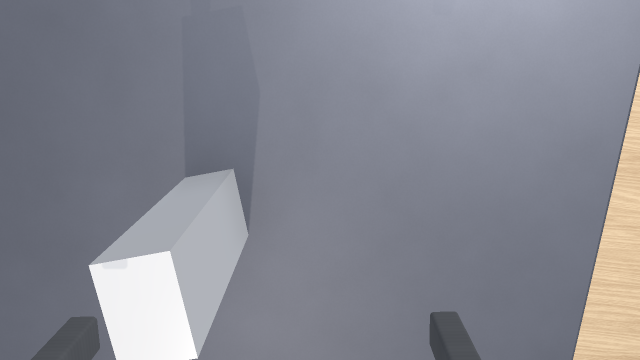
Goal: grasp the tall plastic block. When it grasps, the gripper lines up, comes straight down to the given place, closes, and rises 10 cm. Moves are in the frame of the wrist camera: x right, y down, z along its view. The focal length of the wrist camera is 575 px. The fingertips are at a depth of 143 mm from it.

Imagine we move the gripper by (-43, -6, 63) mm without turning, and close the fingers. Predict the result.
It's held firmly, and lifts cleanly.
